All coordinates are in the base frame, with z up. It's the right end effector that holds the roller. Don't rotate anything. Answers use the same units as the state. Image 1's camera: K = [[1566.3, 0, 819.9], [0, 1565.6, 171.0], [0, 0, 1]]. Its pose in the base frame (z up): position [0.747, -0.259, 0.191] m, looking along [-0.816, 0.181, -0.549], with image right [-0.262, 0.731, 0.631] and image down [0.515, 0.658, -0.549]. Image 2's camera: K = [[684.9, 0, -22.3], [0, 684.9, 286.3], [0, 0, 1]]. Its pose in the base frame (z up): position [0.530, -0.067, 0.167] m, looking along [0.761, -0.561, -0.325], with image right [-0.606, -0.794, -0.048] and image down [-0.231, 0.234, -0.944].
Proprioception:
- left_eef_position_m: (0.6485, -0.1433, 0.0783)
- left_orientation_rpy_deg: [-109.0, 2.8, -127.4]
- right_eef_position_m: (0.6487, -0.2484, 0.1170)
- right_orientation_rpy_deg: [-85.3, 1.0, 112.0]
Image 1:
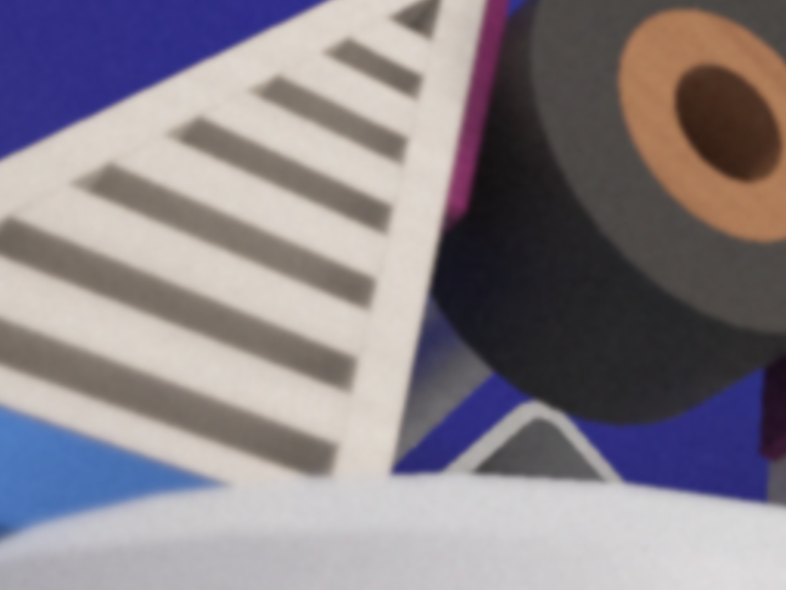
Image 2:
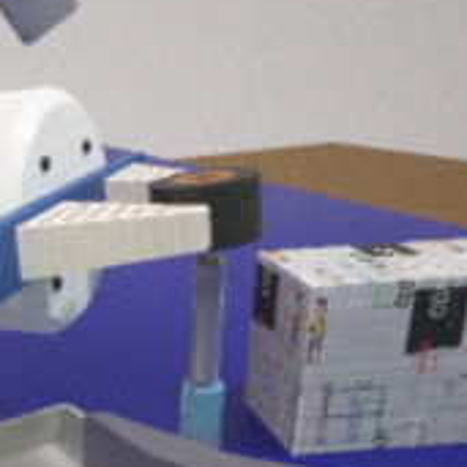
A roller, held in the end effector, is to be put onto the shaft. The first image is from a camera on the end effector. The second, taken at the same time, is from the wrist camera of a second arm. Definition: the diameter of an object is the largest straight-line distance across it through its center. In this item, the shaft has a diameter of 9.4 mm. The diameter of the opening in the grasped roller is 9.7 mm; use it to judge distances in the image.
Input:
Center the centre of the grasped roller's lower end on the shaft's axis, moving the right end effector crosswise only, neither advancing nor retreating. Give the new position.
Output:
(0.6482, -0.2499, 0.1170)

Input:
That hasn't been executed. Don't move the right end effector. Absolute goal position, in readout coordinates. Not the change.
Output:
(0.6487, -0.2484, 0.1170)
